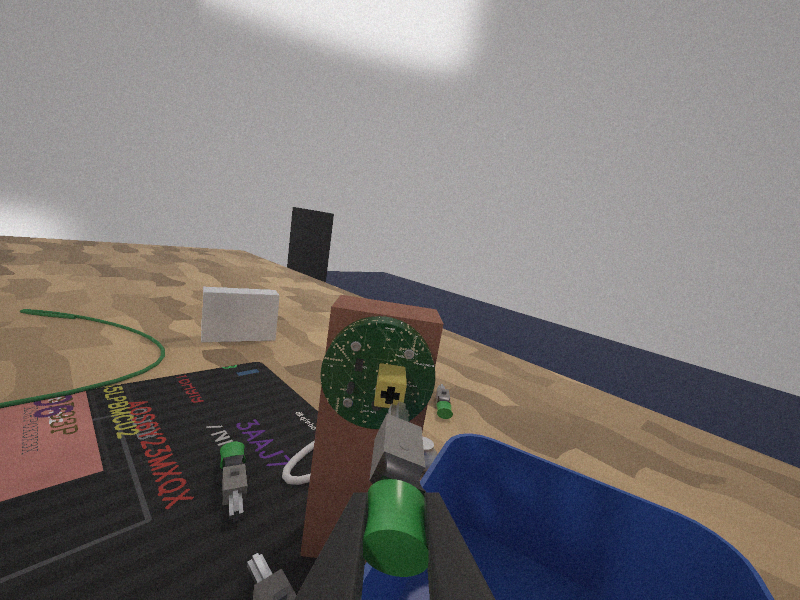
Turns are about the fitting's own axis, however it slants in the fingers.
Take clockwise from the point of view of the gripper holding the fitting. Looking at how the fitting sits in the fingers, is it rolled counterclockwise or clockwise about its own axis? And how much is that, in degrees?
24° clockwise
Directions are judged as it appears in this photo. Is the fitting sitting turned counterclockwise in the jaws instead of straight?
no
